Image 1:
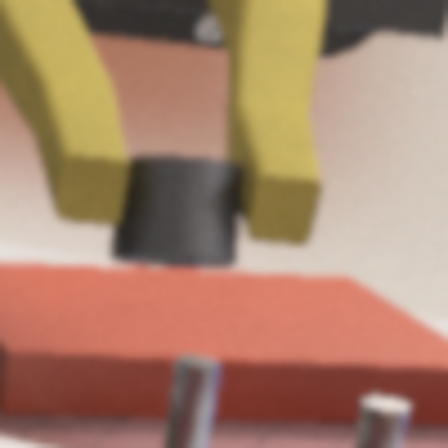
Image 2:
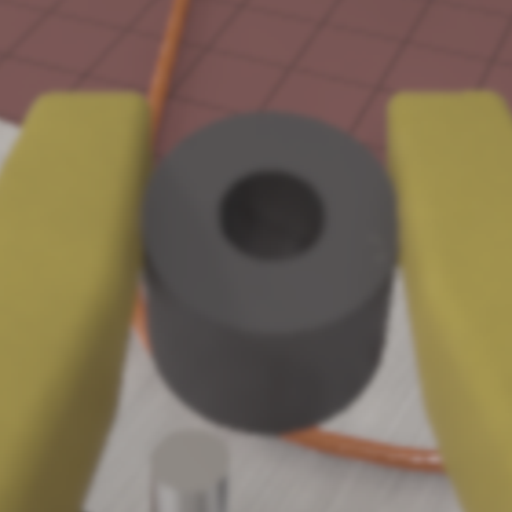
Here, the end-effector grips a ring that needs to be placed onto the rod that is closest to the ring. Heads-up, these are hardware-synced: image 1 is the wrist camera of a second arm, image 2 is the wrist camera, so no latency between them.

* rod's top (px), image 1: (198, 360)
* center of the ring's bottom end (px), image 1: (172, 263)
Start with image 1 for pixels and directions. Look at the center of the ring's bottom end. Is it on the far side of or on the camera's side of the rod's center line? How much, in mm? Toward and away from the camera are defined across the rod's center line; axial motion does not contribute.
camera's side, 1.0 mm
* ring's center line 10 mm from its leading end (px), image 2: (270, 242)
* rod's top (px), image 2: (190, 460)
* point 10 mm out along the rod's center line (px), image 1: (209, 289)
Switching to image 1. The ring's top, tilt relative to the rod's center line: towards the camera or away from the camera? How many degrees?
away, 16 degrees
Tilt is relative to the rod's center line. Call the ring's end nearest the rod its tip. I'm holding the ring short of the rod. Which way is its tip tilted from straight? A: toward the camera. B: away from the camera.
A
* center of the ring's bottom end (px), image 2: (266, 322)
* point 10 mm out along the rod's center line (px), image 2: (188, 357)
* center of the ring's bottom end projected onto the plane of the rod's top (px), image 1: (158, 357)
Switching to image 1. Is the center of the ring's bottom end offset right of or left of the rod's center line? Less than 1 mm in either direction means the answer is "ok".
left
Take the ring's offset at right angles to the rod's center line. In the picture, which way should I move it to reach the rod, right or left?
right
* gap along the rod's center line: 13.2 mm
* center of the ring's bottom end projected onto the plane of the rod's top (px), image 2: (265, 460)
